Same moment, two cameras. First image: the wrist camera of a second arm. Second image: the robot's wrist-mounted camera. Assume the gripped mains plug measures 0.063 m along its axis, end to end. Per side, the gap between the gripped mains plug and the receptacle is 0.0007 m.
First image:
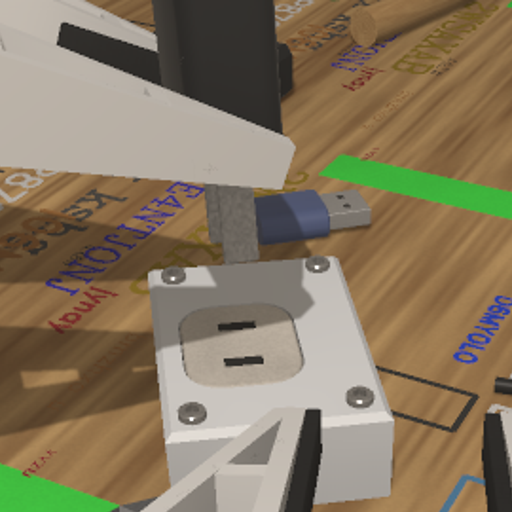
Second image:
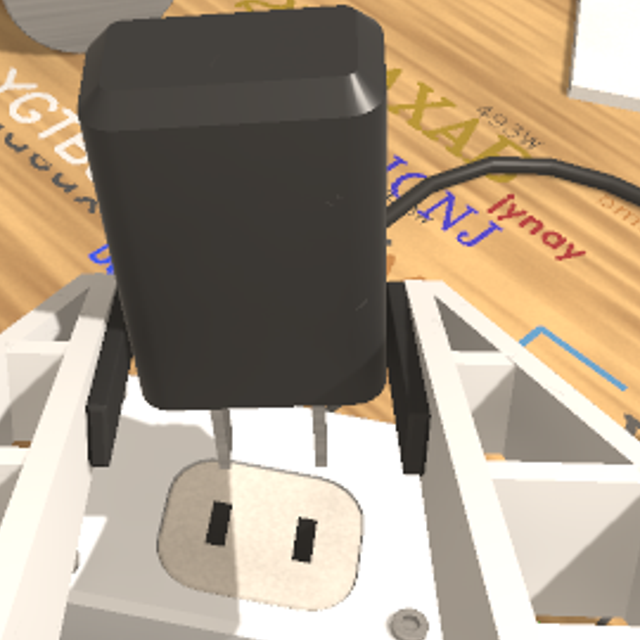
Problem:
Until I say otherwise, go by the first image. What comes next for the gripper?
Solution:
Swing the gripped mains plug's back end 10° toward the viewer, pivoting on its leading end. Turn it 7° clockwise, as seen from its back end. Move the gripped mains plug 1 mm toward the viewer. Then slide it straight in.
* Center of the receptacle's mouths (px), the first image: (240, 343)
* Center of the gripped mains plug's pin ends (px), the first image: (233, 251)
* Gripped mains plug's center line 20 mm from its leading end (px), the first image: (223, 140)
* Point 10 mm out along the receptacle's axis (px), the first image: (237, 299)
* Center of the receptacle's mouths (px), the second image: (261, 531)
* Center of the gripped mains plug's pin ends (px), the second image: (273, 450)
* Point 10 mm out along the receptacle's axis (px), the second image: (269, 492)
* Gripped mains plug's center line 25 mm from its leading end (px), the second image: (259, 323)
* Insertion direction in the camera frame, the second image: [-0.07, 0.59, 0.81]
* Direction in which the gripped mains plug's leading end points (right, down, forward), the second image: [0.11, 0.60, 0.79]
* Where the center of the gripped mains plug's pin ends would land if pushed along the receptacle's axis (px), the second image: (257, 531)
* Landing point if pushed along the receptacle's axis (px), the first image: (239, 341)
